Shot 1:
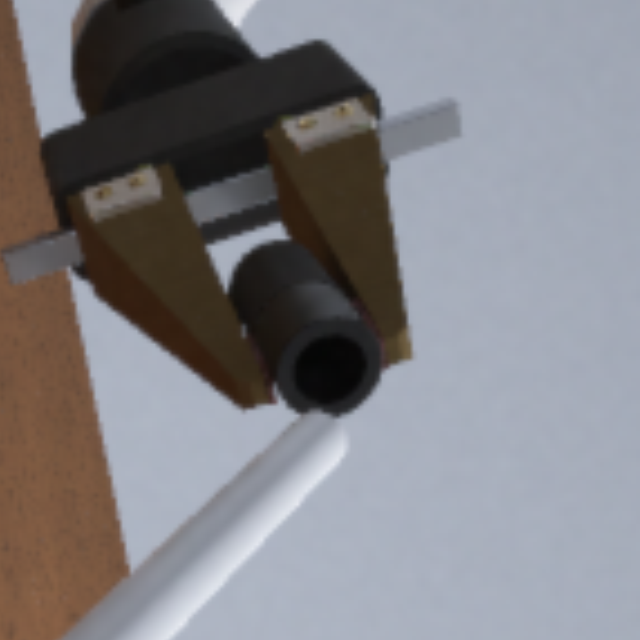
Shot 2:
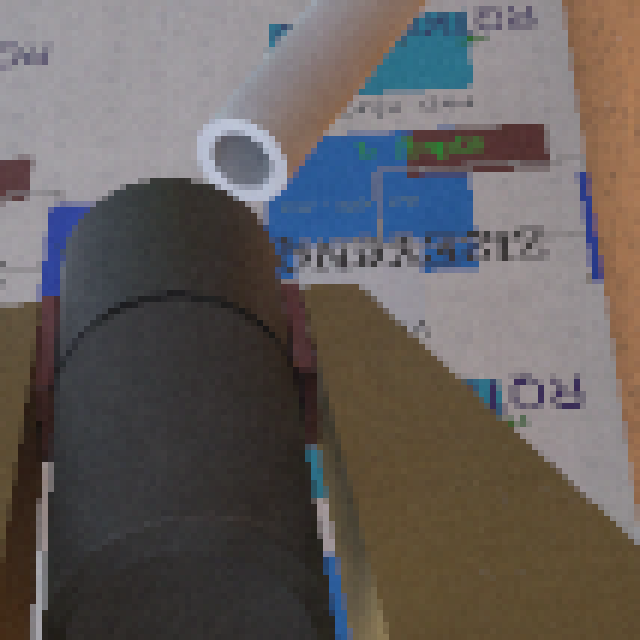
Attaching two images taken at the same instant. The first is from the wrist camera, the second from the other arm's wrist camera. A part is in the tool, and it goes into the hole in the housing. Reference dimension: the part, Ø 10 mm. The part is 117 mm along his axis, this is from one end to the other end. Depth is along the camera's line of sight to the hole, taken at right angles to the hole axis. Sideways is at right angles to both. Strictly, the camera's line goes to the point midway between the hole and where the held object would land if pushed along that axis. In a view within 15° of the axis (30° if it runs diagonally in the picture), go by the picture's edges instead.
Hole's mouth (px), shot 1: [329, 369]
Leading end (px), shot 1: [317, 440]
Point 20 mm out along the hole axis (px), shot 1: [355, 408]
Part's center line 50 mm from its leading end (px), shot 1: [202, 553]
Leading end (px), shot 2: [241, 160]
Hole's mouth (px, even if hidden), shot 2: [169, 272]
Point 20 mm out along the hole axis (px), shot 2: [164, 178]
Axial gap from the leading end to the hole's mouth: 25.4 mm
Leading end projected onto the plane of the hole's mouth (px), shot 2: [258, 277]
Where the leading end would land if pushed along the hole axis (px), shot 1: [287, 388]
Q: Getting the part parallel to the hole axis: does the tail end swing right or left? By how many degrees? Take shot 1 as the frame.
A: Right, 25°
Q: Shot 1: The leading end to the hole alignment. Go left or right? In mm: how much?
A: Right, 7.8 mm
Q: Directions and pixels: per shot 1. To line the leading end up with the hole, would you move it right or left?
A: Right
